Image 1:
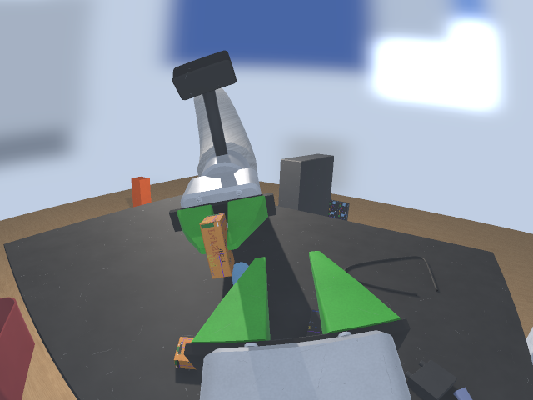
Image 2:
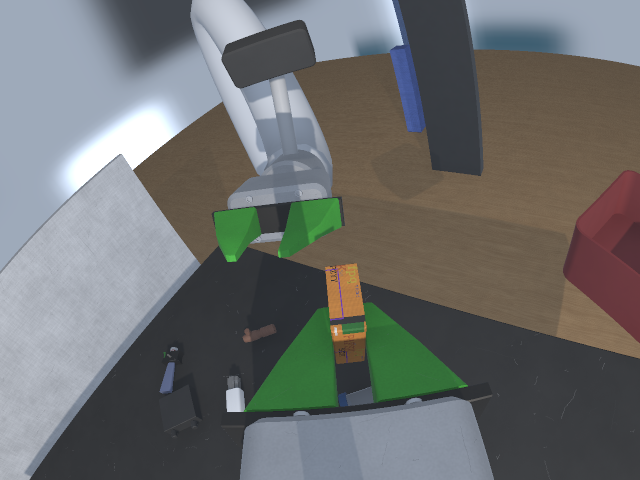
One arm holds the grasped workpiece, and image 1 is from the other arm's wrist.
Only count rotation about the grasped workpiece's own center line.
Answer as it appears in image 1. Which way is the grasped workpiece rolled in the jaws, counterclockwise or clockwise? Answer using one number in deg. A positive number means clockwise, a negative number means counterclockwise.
0
